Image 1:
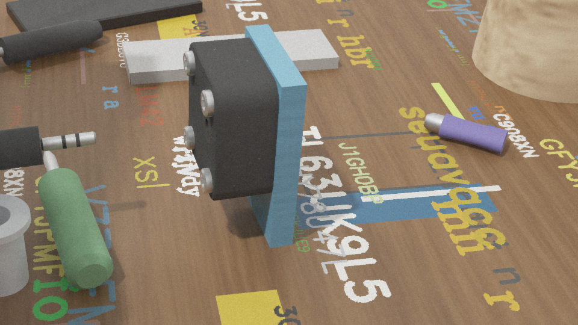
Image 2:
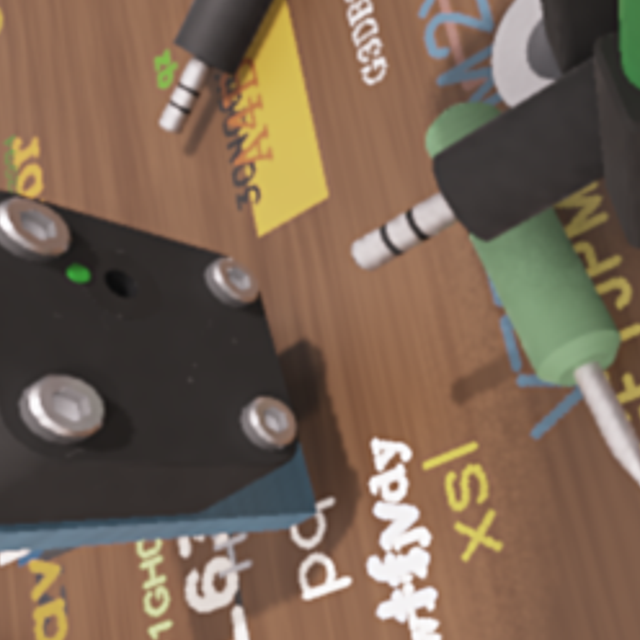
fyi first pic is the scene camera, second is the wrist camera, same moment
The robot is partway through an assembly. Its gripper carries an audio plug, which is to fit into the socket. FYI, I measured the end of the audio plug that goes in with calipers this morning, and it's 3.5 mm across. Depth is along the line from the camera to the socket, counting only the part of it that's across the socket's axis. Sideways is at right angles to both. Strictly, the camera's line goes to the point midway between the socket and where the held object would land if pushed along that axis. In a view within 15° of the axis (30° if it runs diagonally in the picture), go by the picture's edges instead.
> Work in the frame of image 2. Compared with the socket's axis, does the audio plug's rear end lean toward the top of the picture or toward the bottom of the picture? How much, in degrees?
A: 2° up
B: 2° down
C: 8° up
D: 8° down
B

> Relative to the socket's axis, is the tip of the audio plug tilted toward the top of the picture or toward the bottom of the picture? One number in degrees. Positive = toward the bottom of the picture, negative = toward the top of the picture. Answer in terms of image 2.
-2

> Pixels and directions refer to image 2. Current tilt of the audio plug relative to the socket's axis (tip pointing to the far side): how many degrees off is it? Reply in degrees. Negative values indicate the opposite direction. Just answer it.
-1

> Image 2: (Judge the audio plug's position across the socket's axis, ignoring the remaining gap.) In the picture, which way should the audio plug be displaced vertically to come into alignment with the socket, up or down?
Up
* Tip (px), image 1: x=96, y=137
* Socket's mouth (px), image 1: x=207, y=125
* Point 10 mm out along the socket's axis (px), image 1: x=168, y=129
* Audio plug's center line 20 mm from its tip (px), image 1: x=16, y=148
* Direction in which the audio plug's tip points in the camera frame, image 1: [0.96, -0.14, 0.24]
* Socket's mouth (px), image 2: x=121, y=284
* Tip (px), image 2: x=360, y=258
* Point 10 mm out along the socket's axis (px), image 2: x=178, y=241
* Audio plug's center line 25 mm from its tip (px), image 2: x=553, y=145
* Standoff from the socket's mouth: 27.3 mm
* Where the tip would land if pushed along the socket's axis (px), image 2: x=192, y=369
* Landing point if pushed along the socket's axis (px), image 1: x=198, y=126

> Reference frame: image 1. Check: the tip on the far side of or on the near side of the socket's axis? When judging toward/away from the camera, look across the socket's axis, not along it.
Far side

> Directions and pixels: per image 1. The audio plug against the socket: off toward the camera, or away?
away
